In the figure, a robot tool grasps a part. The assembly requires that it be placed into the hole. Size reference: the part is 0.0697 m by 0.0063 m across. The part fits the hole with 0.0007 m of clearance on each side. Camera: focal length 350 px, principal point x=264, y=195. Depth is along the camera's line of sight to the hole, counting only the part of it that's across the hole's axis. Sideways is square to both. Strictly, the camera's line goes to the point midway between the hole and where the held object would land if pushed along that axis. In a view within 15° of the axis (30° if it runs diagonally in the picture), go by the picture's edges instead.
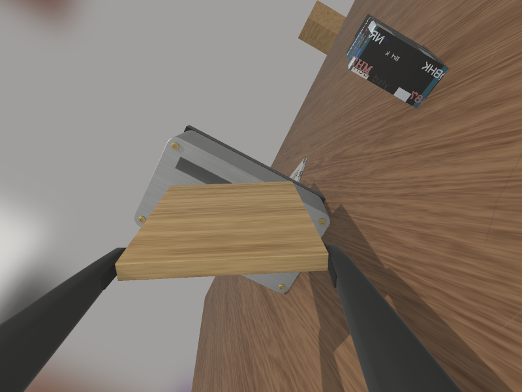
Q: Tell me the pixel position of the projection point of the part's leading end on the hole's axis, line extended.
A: x=229, y=194
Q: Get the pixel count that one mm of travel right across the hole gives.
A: 1.6
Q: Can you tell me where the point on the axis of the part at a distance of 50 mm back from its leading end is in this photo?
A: x=228, y=220
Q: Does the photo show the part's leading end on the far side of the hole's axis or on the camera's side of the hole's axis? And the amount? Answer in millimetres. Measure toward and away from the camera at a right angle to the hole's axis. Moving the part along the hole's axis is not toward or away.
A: camera's side, 3.9 mm
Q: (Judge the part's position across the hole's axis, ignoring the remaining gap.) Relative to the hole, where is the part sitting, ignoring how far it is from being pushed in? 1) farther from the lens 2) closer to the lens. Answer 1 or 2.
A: 2
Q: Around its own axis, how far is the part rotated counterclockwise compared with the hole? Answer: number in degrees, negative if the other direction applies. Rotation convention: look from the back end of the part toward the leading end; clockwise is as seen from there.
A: 29.1
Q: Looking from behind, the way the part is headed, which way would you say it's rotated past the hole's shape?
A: Counterclockwise.
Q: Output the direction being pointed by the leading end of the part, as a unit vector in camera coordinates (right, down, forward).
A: [-0.06, -0.30, 0.95]
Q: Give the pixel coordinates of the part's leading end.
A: x=232, y=188
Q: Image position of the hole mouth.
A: x=231, y=189
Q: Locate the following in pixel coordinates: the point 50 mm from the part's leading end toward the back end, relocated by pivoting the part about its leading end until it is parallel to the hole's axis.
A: x=219, y=218
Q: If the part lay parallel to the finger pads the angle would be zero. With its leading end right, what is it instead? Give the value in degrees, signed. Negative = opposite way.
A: -4.5
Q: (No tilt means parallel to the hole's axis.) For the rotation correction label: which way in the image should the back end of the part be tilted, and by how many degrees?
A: Left, 4.6°
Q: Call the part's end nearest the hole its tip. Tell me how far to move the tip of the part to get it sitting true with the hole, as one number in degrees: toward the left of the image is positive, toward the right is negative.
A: -4.6°
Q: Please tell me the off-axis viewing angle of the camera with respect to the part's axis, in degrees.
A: 16.6°
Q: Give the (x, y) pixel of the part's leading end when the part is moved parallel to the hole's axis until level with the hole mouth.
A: x=234, y=184
